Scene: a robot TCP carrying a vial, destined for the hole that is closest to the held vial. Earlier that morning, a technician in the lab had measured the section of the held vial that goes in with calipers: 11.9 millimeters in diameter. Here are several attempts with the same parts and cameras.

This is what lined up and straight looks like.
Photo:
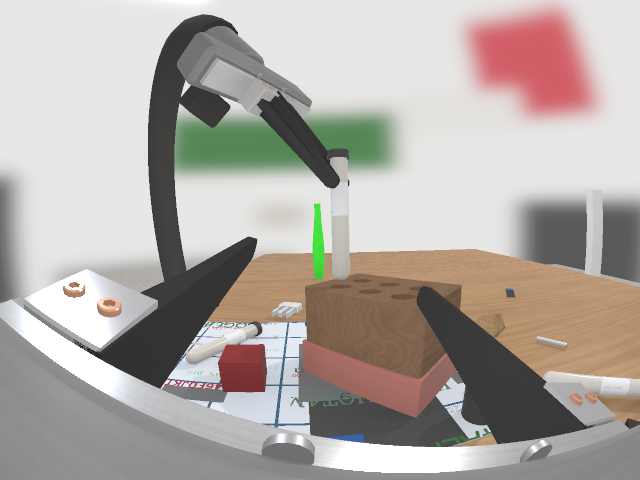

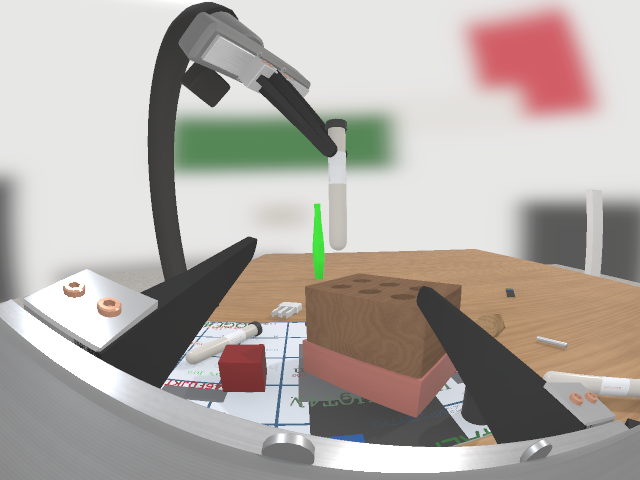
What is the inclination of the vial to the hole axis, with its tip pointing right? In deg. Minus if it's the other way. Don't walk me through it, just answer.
-1
